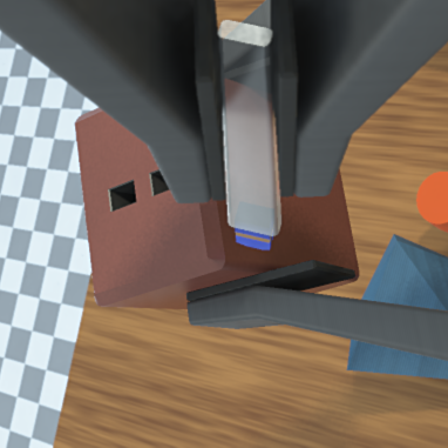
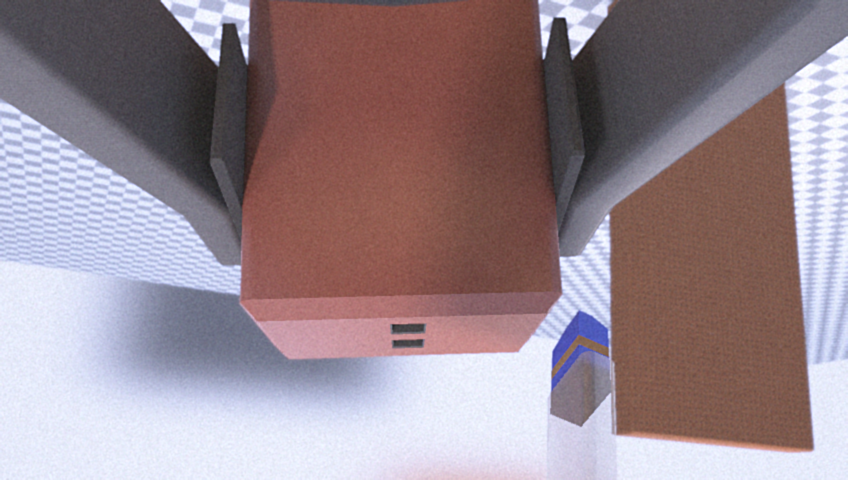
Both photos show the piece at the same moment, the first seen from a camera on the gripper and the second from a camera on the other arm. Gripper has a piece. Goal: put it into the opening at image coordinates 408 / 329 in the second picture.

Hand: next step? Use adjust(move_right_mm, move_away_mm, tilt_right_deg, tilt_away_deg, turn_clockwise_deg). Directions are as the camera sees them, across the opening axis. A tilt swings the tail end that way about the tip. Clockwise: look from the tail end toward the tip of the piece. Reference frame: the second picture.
adjust(-21.5, 20.2, 7, 38, -20)
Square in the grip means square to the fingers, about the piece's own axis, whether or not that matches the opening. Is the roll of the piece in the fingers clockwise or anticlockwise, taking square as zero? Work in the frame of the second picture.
Clockwise
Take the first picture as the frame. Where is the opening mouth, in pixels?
(164, 179)
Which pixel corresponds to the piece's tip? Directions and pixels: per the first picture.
(255, 243)
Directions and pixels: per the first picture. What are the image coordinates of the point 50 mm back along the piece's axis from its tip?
(248, 103)
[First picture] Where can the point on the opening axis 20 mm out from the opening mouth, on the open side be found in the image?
(91, 165)
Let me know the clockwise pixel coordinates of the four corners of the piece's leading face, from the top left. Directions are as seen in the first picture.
(249, 238), (264, 241), (262, 249), (247, 246)
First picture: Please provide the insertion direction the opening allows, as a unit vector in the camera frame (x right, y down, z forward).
[0.56, 0.14, 0.82]
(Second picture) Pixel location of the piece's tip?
(579, 320)
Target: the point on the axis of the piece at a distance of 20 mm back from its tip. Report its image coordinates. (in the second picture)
(580, 457)
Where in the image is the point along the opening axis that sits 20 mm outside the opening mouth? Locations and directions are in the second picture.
(412, 477)
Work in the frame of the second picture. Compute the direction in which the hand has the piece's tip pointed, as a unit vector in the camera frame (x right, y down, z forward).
[0.14, -0.58, 0.80]
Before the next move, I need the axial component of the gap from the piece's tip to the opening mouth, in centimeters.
0.4 cm
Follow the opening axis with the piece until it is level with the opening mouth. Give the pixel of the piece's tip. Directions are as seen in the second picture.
(576, 286)
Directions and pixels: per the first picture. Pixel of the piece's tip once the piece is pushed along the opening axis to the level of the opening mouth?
(268, 245)
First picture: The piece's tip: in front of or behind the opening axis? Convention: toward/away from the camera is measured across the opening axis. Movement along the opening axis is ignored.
In front
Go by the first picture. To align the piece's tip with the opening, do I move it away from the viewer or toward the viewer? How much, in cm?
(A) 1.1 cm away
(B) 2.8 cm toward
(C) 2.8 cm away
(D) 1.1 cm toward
C
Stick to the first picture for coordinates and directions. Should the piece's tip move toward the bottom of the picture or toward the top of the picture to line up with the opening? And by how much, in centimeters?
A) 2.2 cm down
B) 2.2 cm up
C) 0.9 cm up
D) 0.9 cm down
C
